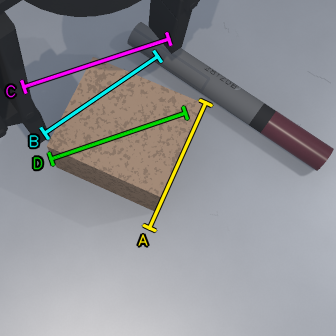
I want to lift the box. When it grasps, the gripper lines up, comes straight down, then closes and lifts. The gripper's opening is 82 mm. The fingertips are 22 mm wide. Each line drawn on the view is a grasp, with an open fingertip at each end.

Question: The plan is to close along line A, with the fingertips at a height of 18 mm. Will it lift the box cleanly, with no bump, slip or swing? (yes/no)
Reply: yes
